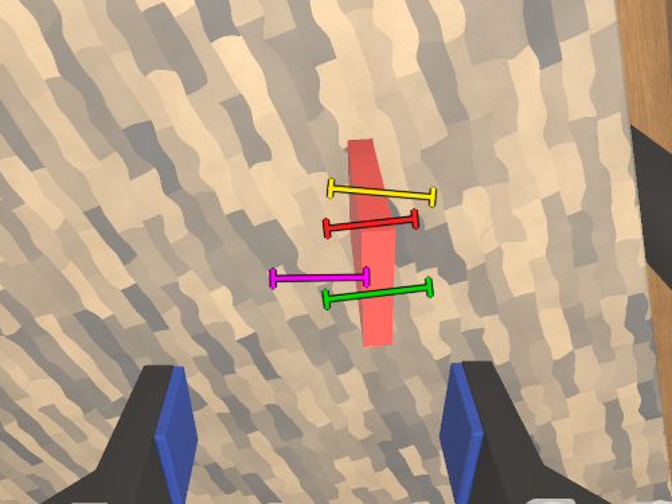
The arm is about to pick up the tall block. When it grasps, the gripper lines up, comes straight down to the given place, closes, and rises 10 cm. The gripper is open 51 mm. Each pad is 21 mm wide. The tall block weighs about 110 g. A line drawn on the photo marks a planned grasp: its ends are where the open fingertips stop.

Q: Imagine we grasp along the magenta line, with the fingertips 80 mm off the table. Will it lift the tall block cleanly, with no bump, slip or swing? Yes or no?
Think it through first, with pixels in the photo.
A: Open fingertips: (273, 278) and (366, 277)
Way in: a finger hits the tall block at (373, 298).
Answer: No
